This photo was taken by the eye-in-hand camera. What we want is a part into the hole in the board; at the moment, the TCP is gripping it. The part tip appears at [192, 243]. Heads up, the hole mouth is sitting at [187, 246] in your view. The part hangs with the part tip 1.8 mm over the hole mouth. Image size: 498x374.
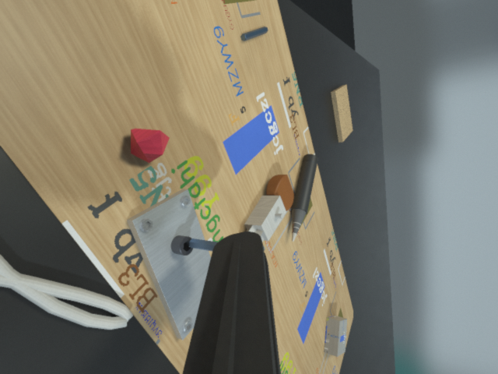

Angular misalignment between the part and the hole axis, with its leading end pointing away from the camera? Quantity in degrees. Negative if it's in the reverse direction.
-2

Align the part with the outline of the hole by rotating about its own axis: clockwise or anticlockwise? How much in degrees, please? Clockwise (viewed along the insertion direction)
Can't tell exactly from this view: somewhere between 20° clockwise and 11° anticlockwise. A closer look or another angle would help.

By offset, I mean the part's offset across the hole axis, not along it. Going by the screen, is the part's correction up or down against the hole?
The correction is down on the screen.

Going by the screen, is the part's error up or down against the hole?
The error is up on the screen.
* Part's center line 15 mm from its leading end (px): [212, 246]
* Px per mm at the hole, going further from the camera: 1.3
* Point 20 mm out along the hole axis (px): [213, 250]
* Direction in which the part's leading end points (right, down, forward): [-0.83, 0.01, 0.56]
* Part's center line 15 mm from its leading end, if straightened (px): [211, 246]
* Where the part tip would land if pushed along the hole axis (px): [189, 242]
